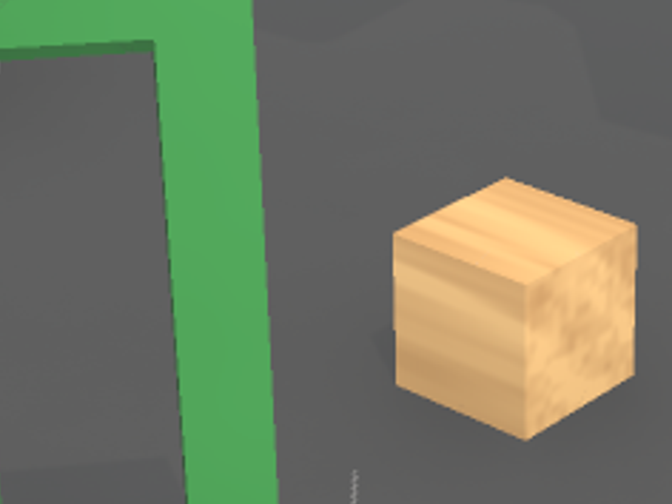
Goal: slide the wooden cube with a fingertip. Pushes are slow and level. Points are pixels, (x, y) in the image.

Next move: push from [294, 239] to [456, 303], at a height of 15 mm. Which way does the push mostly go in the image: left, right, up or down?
right

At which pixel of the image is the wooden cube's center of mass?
[515, 305]

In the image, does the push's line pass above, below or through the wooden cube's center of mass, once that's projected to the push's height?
Below it

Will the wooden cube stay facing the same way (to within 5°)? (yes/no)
no
